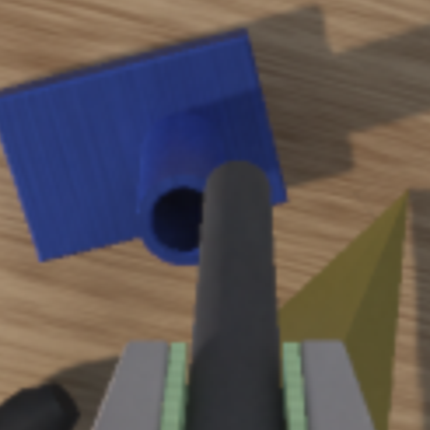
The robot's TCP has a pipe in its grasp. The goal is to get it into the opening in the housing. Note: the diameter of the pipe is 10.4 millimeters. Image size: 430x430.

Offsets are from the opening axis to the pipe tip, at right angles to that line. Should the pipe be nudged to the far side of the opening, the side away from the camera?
Yes
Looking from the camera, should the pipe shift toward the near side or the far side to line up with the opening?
Far side
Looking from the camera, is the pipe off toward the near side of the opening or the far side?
Near side
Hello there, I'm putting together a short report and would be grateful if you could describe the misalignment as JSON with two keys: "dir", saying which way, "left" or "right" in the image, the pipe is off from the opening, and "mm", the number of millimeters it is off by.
{"dir": "right", "mm": 9}
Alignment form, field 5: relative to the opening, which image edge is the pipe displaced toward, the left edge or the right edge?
Right edge
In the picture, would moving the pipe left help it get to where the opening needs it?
Yes
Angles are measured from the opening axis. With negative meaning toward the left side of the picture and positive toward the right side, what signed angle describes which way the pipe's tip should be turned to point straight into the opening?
-3°
